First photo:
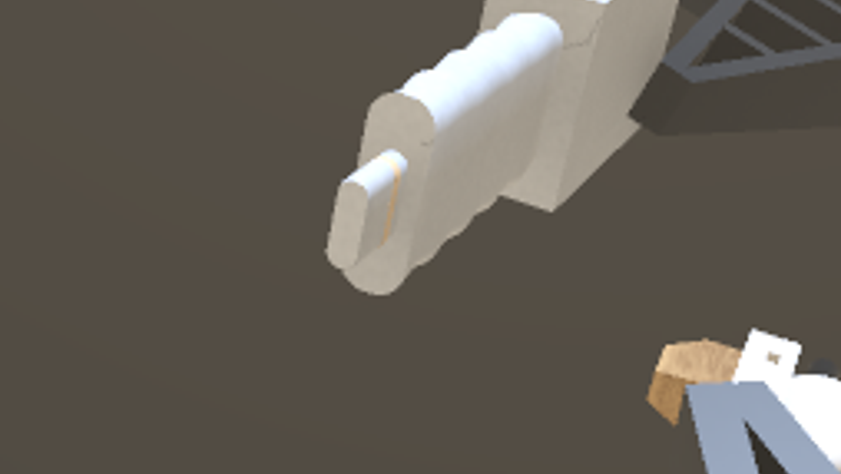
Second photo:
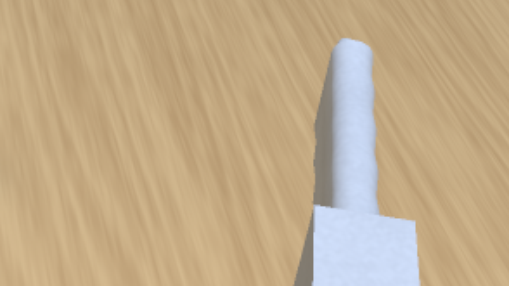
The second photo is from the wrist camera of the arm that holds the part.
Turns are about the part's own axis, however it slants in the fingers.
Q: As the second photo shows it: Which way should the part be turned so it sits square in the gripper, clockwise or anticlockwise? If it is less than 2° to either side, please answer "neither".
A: anticlockwise
